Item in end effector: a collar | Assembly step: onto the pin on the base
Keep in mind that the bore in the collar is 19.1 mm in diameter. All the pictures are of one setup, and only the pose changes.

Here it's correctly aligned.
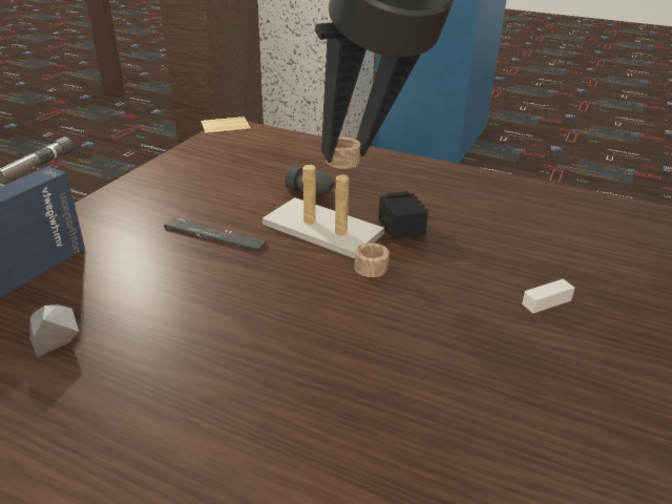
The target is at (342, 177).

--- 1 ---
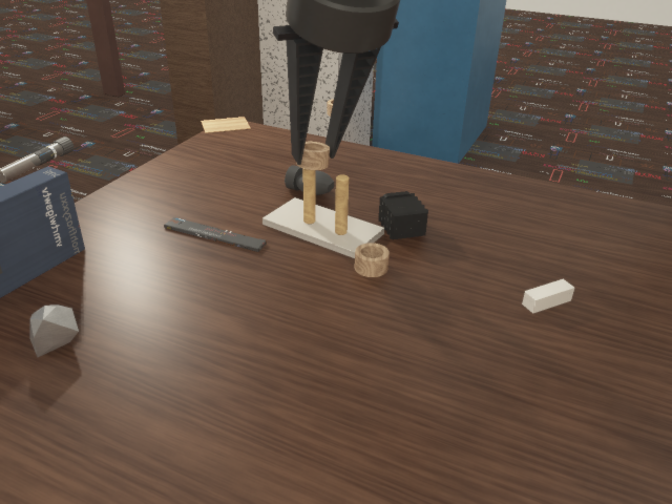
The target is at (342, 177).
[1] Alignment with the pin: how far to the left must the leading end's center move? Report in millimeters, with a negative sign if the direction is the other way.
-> -26.4
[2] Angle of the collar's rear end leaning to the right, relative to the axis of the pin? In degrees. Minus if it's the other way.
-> 4.3
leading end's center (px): (312, 164)
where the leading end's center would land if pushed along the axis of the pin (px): (312, 166)

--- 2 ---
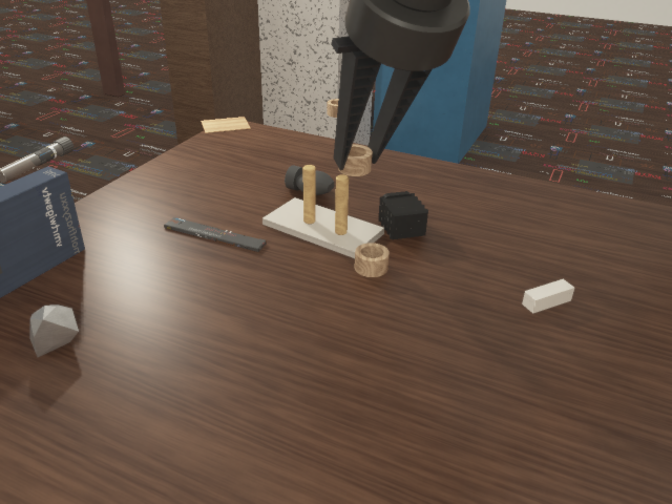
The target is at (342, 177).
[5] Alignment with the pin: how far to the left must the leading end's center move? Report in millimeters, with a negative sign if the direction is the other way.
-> 10.1
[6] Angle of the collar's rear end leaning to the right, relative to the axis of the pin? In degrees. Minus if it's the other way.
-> 0.3
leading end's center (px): (354, 168)
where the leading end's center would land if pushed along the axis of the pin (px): (354, 174)

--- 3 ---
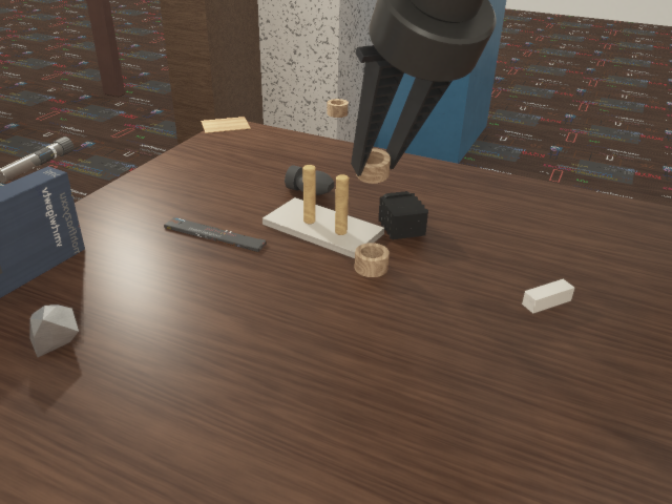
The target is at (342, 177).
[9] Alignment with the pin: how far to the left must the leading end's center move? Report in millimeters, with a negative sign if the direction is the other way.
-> 25.6
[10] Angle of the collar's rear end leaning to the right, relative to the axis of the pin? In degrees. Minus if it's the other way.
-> -1.9
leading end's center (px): (372, 173)
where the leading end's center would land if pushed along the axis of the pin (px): (372, 176)

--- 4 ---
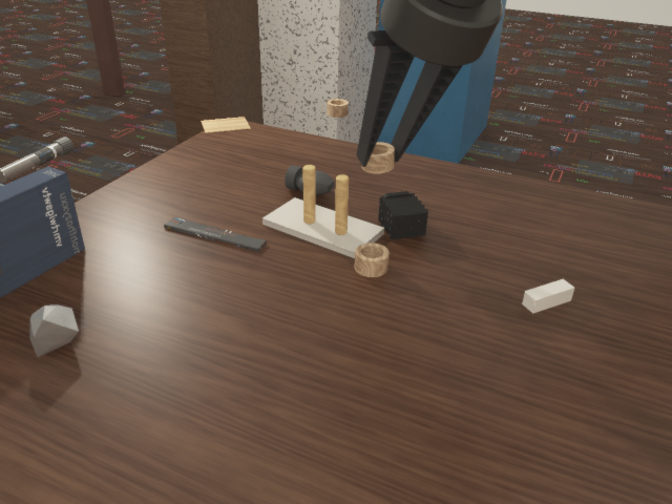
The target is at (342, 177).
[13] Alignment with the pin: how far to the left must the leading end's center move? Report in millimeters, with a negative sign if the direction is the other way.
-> 30.1
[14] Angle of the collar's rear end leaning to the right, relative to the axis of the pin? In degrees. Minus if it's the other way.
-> -4.1
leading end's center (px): (377, 166)
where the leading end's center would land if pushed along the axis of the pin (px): (377, 170)

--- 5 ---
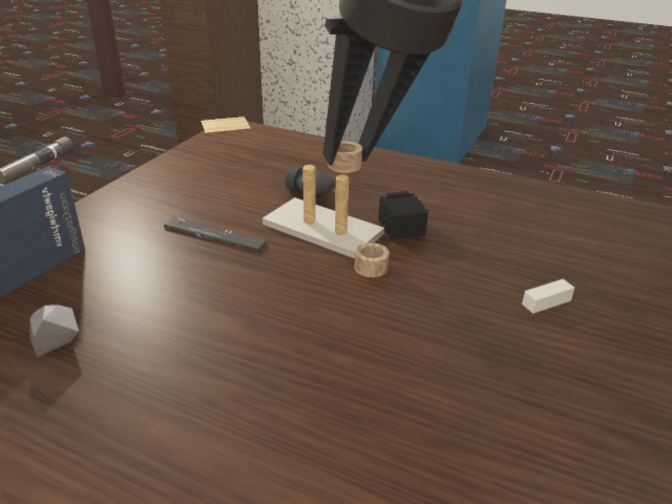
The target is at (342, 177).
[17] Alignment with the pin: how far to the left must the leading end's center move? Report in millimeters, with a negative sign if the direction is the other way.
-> 1.7
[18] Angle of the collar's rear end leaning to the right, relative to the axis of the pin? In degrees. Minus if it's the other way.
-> 0.0
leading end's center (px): (344, 165)
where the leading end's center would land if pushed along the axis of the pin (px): (344, 178)

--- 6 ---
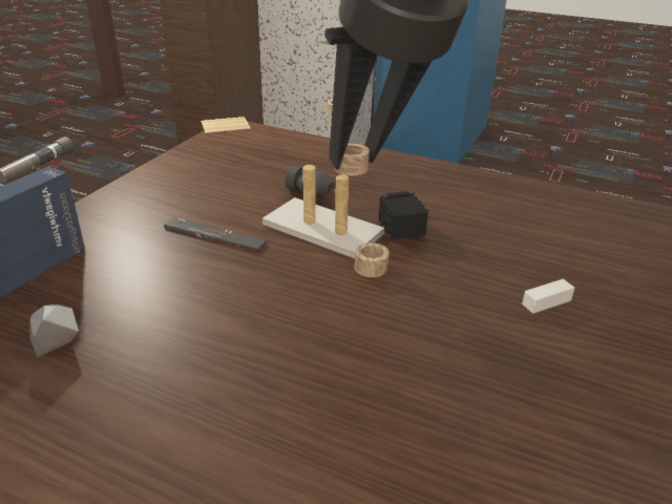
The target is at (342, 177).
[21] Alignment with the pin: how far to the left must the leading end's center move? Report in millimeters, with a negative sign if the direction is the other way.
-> 6.9
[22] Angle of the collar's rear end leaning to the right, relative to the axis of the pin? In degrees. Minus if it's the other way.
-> 0.1
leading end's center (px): (351, 168)
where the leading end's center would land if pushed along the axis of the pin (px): (350, 184)
